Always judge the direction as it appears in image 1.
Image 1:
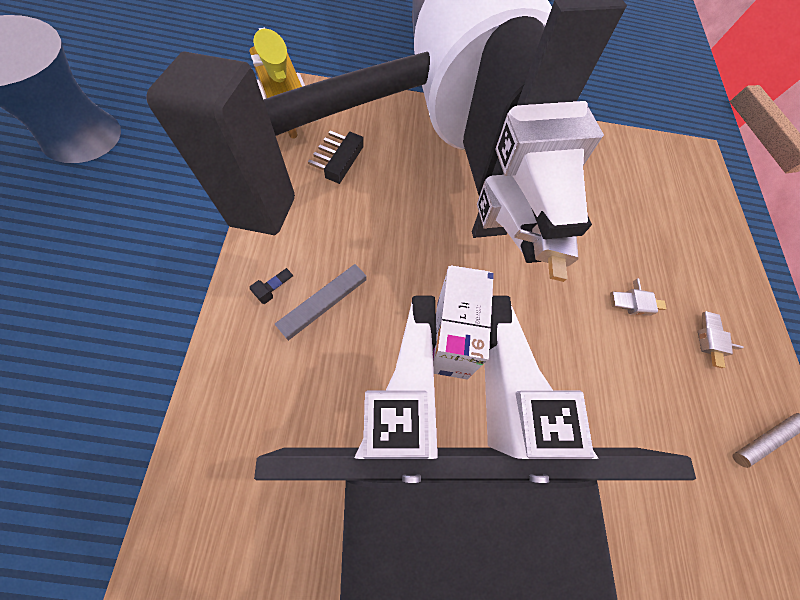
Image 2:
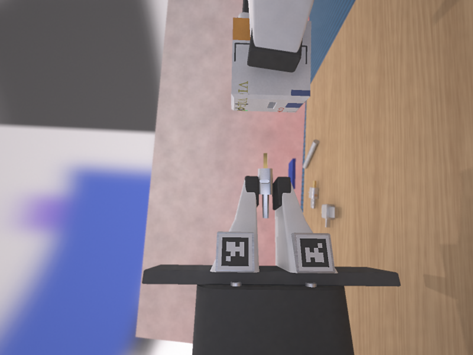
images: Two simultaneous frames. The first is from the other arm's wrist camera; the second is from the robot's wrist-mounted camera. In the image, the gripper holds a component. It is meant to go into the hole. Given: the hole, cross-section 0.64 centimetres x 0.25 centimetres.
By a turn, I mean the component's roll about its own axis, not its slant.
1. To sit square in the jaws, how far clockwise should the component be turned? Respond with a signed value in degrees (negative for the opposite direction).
-12
